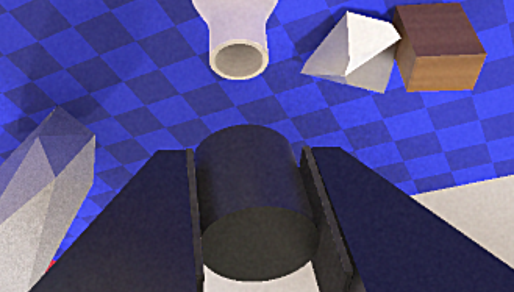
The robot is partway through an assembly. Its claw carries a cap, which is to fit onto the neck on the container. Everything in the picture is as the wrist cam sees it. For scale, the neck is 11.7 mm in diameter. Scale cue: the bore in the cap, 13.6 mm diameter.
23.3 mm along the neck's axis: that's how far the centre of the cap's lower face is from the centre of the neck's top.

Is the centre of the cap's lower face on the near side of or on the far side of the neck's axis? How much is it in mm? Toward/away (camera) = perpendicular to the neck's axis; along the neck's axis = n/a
0.1 mm to the near side

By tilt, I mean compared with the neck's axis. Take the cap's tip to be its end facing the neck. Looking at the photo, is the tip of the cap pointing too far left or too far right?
It's pointing too far left.

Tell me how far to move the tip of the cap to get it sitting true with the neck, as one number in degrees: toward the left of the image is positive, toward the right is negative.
-6°

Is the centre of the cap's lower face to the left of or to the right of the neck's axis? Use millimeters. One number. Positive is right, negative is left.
-0.3

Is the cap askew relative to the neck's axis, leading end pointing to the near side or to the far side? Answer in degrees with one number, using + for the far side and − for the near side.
10

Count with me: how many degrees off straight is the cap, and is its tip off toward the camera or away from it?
10 degrees, away from the camera.
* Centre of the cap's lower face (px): [242, 161]
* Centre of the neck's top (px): [238, 60]
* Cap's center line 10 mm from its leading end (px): [251, 210]
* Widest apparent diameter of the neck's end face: 59 px
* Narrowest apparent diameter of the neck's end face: 41 px
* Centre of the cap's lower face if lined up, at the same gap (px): [244, 161]
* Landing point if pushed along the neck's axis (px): [237, 60]
